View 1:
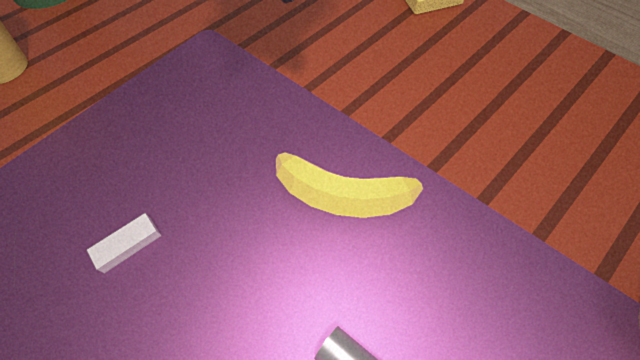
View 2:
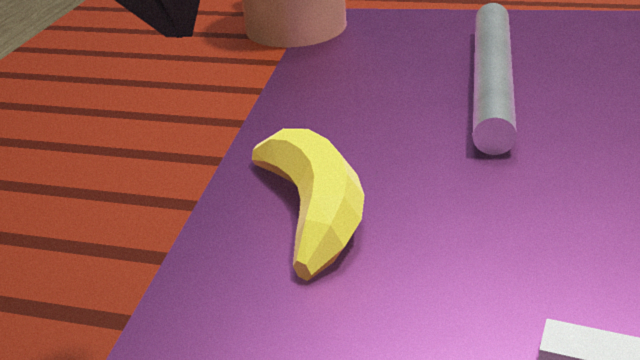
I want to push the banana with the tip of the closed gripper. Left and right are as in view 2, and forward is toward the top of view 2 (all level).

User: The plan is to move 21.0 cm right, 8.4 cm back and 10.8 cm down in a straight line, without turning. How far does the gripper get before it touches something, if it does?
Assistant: All the way
